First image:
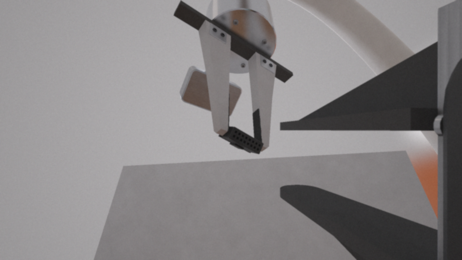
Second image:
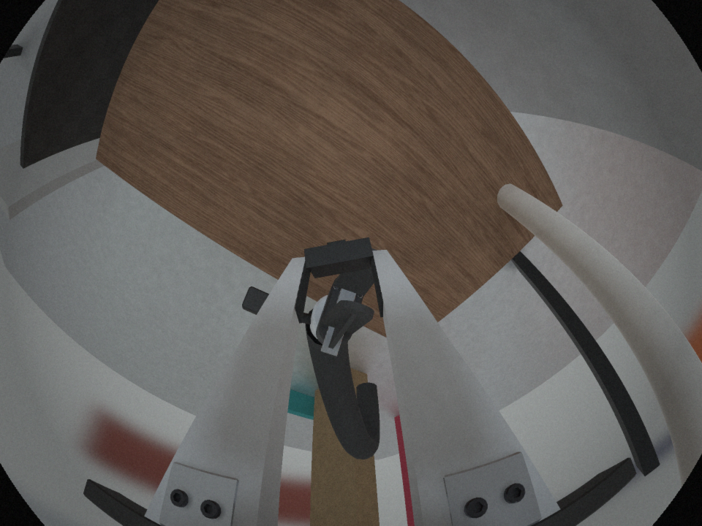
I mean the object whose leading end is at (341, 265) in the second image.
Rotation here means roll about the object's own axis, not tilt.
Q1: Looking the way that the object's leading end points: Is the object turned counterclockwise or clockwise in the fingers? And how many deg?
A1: Counterclockwise, 6 degrees
